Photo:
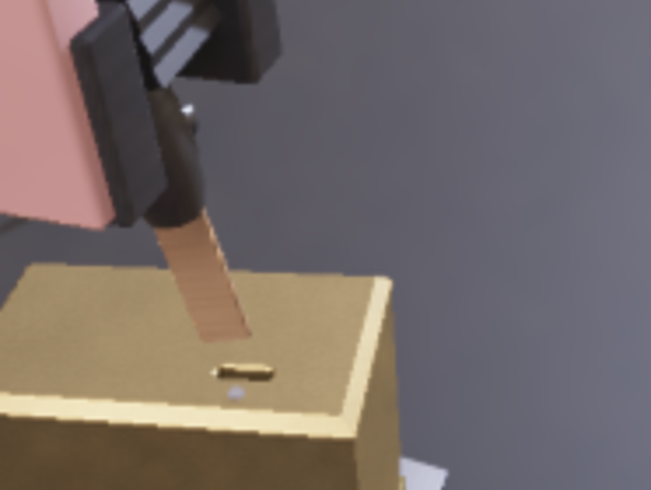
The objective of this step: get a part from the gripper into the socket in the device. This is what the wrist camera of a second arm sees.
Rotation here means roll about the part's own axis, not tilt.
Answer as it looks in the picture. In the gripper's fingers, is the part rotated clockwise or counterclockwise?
counterclockwise
